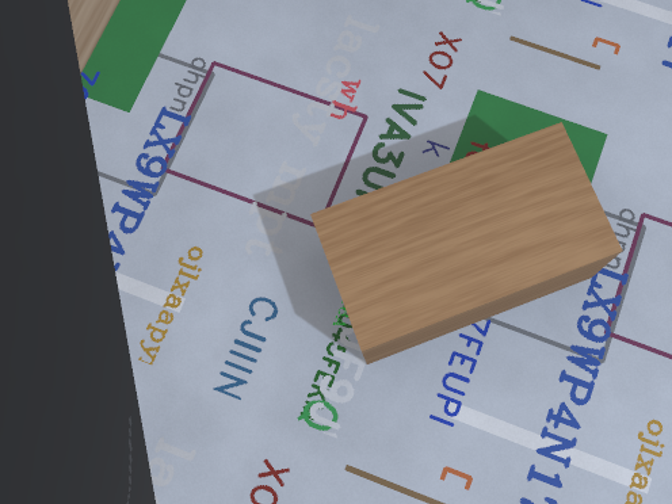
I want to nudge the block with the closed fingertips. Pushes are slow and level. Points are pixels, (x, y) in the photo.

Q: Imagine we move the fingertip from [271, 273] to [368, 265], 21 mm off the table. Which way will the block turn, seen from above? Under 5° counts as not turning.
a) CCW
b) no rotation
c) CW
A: b
